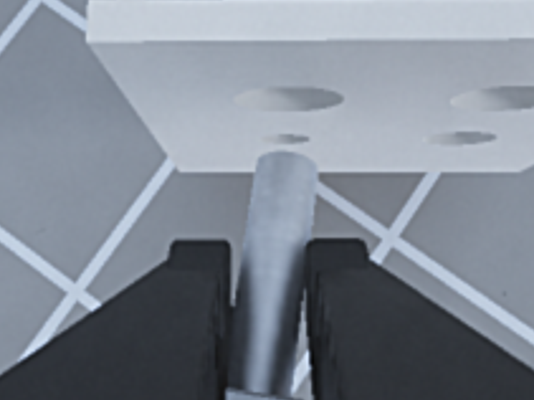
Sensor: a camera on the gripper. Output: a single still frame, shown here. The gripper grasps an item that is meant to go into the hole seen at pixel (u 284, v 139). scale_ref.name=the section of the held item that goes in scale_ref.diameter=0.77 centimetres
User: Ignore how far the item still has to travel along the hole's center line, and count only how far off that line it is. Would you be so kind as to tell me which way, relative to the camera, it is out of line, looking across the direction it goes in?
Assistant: Toward the camera
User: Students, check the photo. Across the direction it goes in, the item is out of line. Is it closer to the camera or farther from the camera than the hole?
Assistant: Closer
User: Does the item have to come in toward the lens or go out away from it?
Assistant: out
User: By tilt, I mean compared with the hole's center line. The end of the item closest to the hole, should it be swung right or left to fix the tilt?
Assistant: It should be swung left.
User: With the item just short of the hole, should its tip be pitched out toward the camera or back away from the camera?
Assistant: Out toward the camera
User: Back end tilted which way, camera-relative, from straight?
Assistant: Toward the camera.
